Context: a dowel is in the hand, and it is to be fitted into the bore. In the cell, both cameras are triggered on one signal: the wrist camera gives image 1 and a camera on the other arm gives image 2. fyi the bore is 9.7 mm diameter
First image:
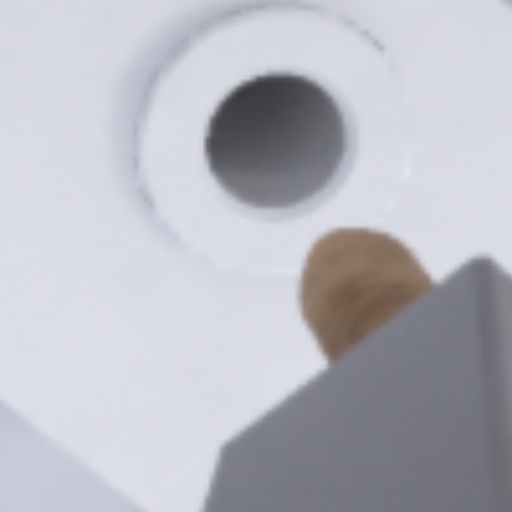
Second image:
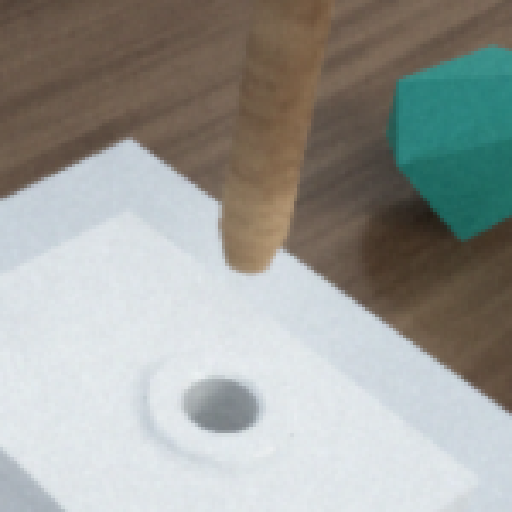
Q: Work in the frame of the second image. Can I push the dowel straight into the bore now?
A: Yes. It's lined up and straight, so guide it straight in.
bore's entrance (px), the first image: x=278, y=144
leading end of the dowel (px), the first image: x=346, y=267
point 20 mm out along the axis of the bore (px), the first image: x=343, y=239
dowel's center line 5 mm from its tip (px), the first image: x=363, y=293
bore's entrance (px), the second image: x=221, y=400
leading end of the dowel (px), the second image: x=247, y=259
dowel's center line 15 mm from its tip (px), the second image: x=267, y=145
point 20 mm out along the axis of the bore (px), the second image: x=247, y=281
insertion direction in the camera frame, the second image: [-0.03, 0.66, 0.75]
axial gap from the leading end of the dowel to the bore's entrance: 2.4 cm
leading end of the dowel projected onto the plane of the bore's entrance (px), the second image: x=216, y=403
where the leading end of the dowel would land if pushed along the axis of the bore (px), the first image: x=269, y=152
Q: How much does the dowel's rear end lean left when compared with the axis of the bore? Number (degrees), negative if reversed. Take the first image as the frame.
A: 1.4
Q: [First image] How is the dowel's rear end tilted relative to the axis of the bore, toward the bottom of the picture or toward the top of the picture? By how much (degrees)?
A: 1.5 degrees up
